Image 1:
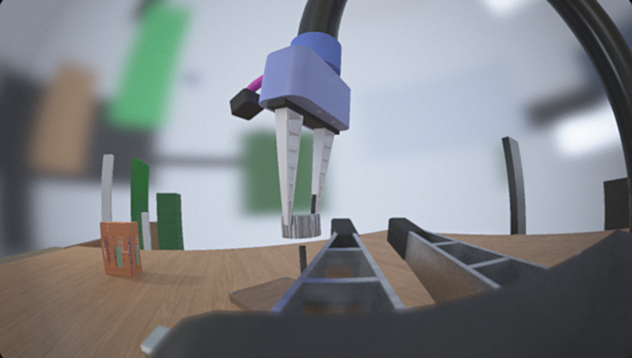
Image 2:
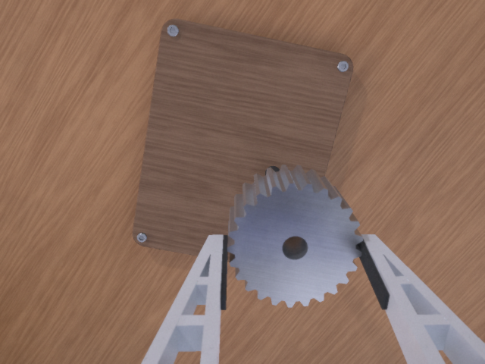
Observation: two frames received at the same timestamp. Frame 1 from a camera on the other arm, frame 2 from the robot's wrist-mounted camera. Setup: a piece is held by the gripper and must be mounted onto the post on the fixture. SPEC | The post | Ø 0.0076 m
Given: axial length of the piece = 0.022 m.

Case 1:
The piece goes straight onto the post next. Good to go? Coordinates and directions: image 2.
Yes. It's lined up and straight, so guide it straight on.
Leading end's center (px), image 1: (301, 236)
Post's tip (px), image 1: (302, 245)
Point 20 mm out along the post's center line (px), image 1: (301, 227)
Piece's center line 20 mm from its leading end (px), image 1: (300, 217)
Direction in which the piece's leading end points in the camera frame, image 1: [0.06, 0.99, -0.11]
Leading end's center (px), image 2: (286, 221)
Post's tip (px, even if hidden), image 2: (284, 210)
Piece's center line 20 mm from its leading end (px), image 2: (294, 244)
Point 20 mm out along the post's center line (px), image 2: (290, 231)
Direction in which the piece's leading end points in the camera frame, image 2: [0.00, -0.29, 0.96]
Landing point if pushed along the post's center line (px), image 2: (283, 210)
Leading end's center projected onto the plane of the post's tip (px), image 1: (302, 245)

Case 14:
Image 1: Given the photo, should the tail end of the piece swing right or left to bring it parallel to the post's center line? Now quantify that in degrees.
0.0°

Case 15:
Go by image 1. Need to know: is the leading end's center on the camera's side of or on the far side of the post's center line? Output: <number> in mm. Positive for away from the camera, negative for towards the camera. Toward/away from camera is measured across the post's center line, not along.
-0.1
